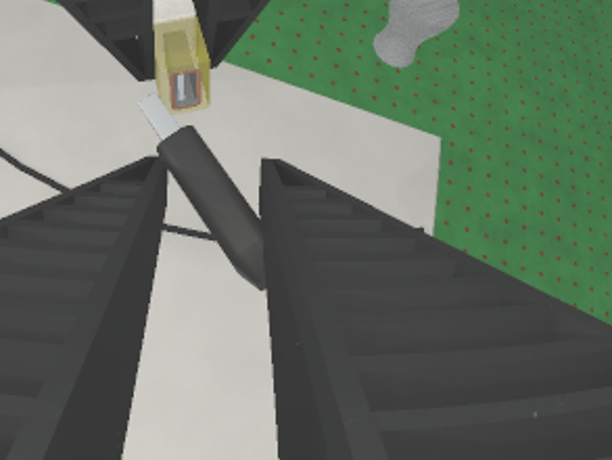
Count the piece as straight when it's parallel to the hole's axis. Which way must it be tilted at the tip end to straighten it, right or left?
right
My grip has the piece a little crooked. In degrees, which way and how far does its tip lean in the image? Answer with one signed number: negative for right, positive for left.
19°
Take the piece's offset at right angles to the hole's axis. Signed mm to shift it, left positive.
-8.1 mm
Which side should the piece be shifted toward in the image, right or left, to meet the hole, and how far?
Right, 8.1 mm
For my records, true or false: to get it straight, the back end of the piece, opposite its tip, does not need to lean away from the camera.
True
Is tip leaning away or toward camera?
toward
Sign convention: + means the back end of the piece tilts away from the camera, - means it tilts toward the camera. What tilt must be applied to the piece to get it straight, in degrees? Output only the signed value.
-4
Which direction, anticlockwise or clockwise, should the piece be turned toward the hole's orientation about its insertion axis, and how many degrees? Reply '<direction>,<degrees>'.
clockwise,13
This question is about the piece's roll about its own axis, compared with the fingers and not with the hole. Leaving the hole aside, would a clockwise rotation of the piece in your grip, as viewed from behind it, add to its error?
No
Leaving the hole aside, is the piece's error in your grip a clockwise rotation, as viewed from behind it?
No
